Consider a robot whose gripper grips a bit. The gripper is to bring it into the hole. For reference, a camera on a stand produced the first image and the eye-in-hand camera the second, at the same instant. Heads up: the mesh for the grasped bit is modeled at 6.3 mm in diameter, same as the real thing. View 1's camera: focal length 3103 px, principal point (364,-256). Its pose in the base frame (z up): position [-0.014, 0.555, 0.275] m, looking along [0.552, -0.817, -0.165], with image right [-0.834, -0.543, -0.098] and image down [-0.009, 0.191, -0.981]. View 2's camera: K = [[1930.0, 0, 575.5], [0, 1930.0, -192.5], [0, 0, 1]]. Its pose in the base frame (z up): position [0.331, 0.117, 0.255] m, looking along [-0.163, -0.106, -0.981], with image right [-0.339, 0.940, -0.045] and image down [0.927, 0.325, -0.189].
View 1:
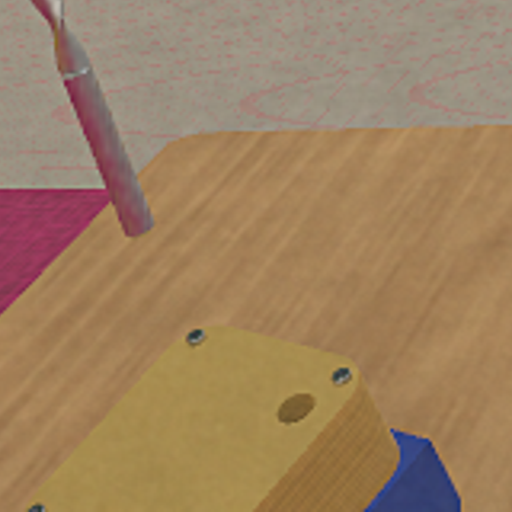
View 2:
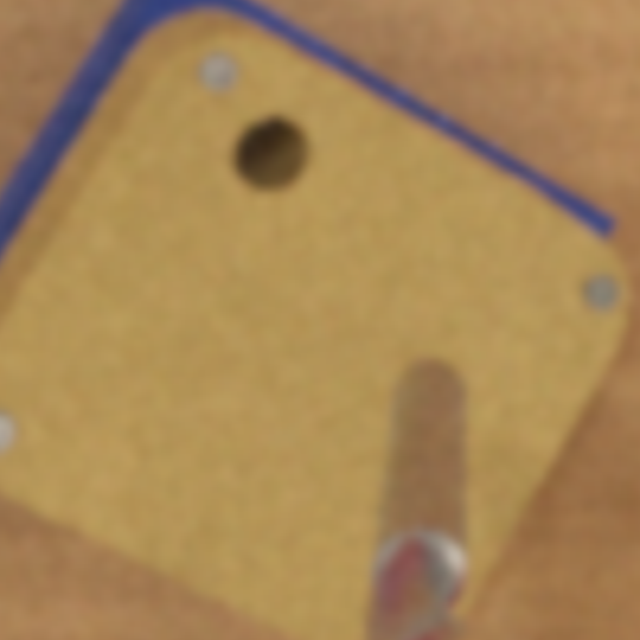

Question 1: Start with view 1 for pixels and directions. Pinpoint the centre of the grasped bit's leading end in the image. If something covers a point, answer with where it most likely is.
(141,231)
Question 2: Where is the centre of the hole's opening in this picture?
(296,408)
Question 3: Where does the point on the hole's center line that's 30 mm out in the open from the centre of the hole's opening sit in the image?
(237,298)
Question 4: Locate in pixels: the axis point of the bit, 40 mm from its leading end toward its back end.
(66,46)
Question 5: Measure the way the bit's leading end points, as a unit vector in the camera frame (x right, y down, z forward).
[0.35, 0.92, 0.19]
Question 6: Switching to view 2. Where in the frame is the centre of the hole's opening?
(272,154)
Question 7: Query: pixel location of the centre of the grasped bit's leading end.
(430,392)
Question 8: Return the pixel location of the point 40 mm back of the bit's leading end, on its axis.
(416,613)
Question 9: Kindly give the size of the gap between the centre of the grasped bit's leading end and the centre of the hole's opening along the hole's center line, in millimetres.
54 mm
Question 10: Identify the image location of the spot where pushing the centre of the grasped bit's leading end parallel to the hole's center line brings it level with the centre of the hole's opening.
(312,235)
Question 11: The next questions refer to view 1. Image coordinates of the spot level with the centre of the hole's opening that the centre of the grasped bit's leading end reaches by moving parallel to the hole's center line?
(251,432)
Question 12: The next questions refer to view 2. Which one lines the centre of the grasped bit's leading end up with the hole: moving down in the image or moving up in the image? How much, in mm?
up, 9 mm
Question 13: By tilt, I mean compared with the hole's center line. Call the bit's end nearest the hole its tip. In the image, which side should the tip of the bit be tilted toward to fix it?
Left
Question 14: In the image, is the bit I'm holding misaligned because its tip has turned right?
Yes
